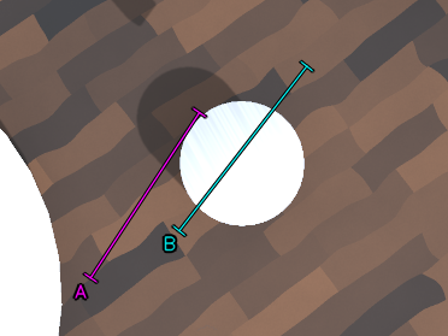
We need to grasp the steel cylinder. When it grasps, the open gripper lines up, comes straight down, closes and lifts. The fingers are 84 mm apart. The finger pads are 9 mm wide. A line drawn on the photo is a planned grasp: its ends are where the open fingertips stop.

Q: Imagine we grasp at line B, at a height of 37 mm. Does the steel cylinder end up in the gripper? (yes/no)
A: yes
